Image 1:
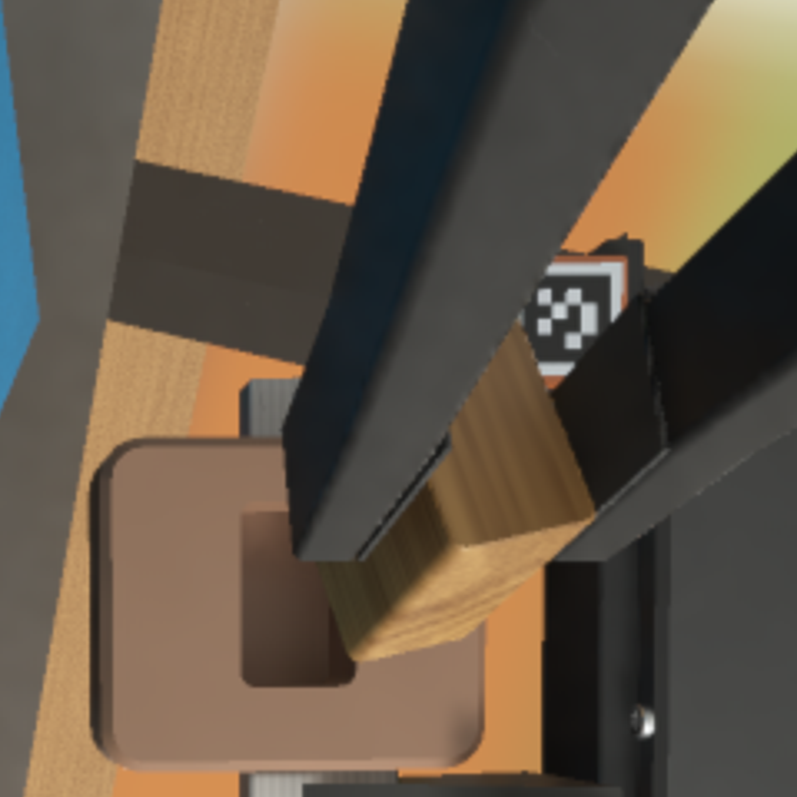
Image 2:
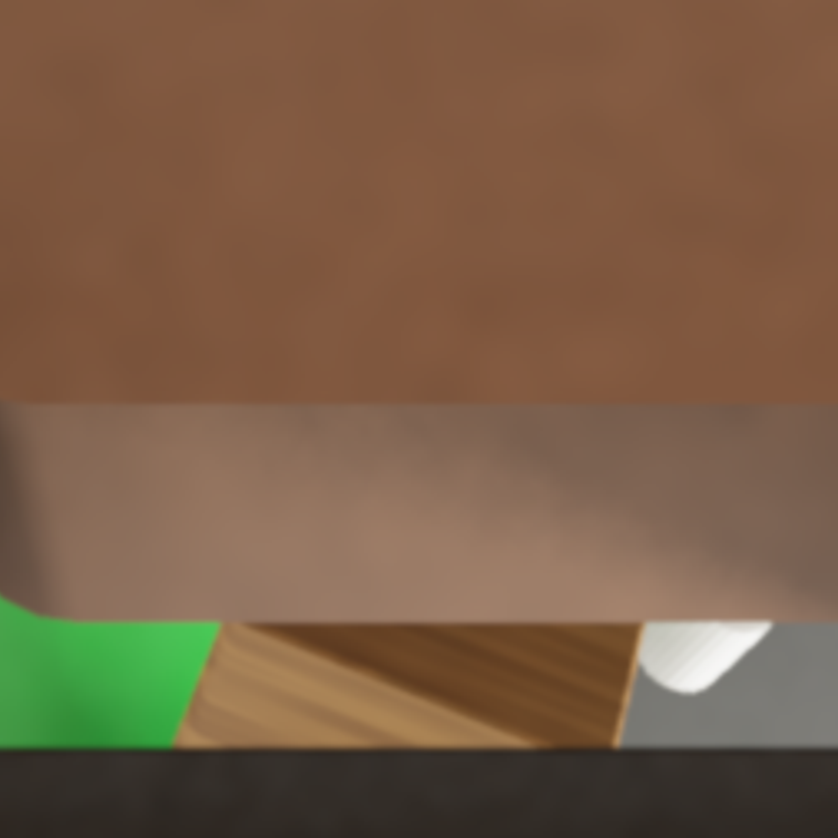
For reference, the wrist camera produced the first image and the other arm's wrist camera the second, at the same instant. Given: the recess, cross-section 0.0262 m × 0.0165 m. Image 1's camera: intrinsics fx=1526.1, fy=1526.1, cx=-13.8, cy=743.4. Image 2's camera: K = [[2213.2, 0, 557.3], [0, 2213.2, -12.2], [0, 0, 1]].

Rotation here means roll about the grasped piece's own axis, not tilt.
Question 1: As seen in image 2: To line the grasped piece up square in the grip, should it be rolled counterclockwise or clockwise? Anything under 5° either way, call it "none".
counterclockwise
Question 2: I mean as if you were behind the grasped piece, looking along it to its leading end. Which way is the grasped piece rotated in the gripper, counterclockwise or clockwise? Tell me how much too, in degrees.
counterclockwise, 13.4°
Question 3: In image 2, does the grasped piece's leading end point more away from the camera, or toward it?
toward
